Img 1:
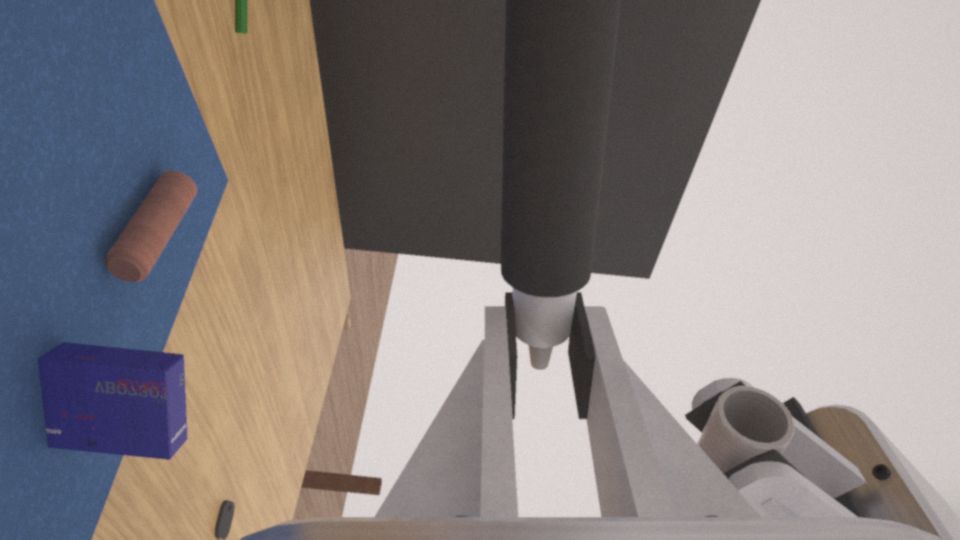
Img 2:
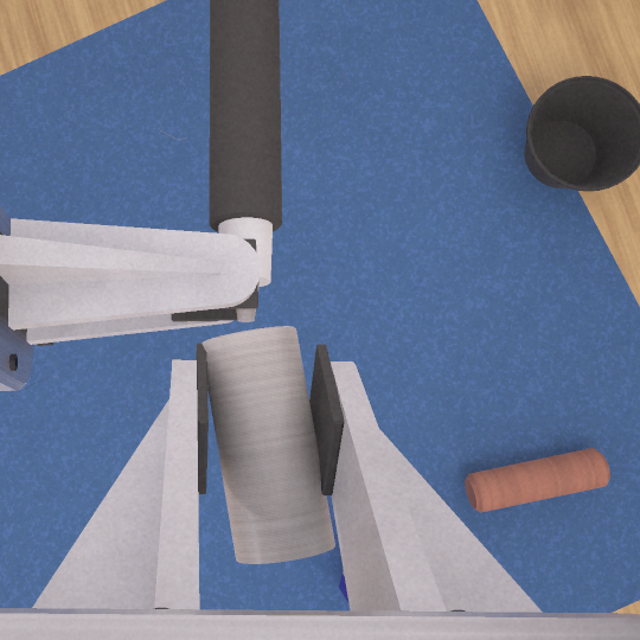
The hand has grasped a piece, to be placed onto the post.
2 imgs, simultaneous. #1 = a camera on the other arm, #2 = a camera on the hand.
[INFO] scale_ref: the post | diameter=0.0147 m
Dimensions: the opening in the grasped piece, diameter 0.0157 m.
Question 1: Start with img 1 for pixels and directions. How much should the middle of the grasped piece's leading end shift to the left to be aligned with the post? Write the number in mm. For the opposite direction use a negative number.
52.4
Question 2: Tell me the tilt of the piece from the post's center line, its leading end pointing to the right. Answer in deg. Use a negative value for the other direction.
6
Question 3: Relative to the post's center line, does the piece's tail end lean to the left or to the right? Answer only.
Left
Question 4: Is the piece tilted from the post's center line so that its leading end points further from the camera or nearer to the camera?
Nearer
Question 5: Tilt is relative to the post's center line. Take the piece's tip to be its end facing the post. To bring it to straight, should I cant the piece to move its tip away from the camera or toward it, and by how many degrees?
Tip away from the camera, 8°
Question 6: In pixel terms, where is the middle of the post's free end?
x=539, y=364
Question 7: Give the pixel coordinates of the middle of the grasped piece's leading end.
x=755, y=415
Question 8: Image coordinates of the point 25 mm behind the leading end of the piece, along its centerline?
x=725, y=469
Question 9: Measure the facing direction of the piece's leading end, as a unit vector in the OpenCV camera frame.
[0.05, -0.74, -0.67]
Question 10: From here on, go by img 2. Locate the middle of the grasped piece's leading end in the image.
x=248, y=335
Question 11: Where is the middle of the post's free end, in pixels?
x=246, y=320
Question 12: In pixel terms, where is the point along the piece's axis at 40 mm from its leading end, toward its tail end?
x=284, y=544
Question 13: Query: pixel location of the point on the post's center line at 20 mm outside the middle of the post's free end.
x=246, y=395
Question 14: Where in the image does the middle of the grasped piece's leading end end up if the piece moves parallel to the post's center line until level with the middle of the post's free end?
x=247, y=268
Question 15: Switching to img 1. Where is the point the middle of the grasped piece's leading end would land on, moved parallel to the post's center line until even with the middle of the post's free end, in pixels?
x=768, y=374
